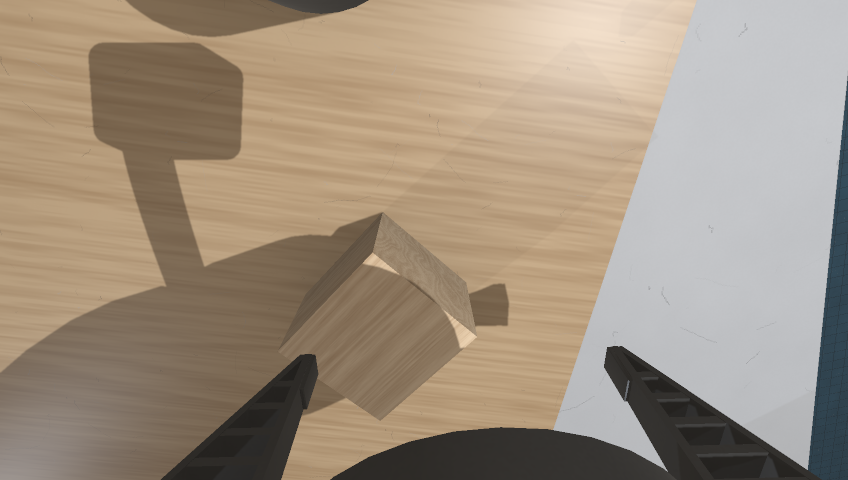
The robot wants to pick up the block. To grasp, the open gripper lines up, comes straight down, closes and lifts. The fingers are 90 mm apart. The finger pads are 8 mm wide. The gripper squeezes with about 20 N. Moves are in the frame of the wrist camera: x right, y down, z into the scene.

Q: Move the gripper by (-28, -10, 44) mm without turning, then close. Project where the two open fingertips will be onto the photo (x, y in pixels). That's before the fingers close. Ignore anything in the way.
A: (275, 308) and (492, 303)

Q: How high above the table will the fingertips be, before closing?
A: 18 mm

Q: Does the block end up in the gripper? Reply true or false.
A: true
